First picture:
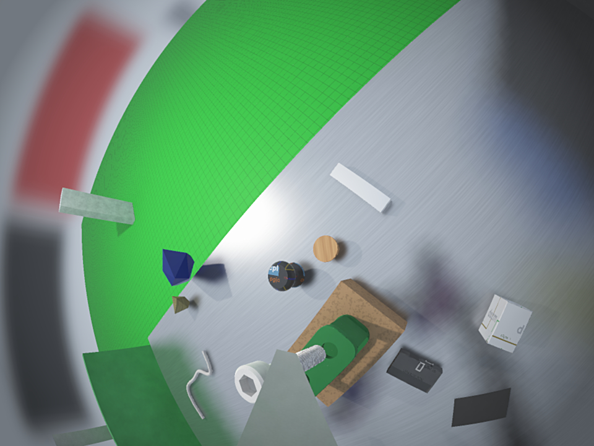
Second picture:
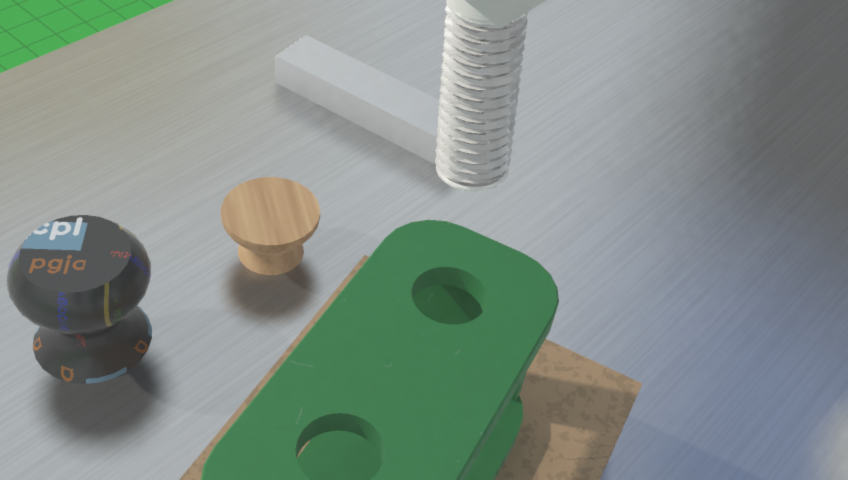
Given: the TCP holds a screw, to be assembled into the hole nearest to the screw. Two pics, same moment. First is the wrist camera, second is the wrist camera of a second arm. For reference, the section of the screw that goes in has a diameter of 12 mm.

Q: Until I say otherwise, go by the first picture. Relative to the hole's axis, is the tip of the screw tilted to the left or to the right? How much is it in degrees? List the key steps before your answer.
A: Tip at (317, 353)
50 mm back along its center line: (263, 379)
If it were straight, that would be at (268, 386)
The difference has a component of 5.2 px to the left
At about 1.87 px/mm, that's 5.2 / 1.87 = 2.8 mm
Its tail end leans asin(2.8 / 50) = 3° that way, so its tip points to the right
Answer: Right, 3 degrees
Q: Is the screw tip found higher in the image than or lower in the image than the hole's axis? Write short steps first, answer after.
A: Tip at (317, 353), hole at (329, 350)
Gap along the axis ≈ 23.0 mm
Pushed straight in, it lands at (331, 342)
Its miss has a component of 8.2 px toward the top of the picture
Scale that way ≈ 1.28 px/mm
Offset = 8.2 / 1.28 = 6.4 mm
Answer: Higher
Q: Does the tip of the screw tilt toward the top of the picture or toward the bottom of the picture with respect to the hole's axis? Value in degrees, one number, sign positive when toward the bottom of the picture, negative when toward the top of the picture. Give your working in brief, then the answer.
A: Tip at (317, 353)
50 mm back along its center line: (263, 379)
If it were straight, that would be at (268, 386)
The difference has a component of 5.9 px toward the top of the picture
At about 1.81 px/mm, that's 5.9 / 1.81 = 3.3 mm
Its tail end leans asin(3.3 / 50) = 4° that way, so its tip points toward the bottom of the picture
Answer: 4
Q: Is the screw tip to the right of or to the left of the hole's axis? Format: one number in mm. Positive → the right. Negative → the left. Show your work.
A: Tip at (317, 353), hole at (329, 350)
Gap along the axis ≈ 23.0 mm
Pushed straight in, it lands at (331, 342)
Its miss has a component of 2.5 px to the right
Scale that way ≈ 1.33 px/mm
Offset = 2.5 / 1.33 = 1.9 mm
Answer: 1.9
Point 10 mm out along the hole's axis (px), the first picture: (323, 355)
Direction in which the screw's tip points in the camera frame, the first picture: [0.55, 0.20, 0.81]
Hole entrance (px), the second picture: (449, 294)
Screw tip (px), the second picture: (471, 170)
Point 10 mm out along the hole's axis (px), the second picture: (457, 254)
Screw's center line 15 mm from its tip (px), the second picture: (479, 91)
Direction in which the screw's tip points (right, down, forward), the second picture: [-0.05, 0.74, 0.68]
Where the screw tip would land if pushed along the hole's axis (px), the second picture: (453, 267)
